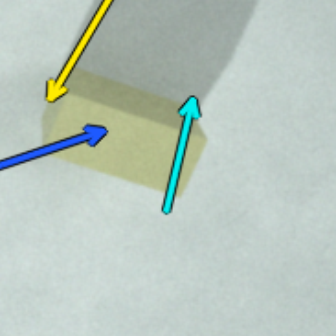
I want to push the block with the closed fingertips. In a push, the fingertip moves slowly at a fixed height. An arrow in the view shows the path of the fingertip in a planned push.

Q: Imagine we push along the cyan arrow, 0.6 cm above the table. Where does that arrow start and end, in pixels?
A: From (166, 210) to (192, 100)

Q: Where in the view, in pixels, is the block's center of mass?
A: (119, 128)

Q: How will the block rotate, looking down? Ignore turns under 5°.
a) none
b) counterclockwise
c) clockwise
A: b
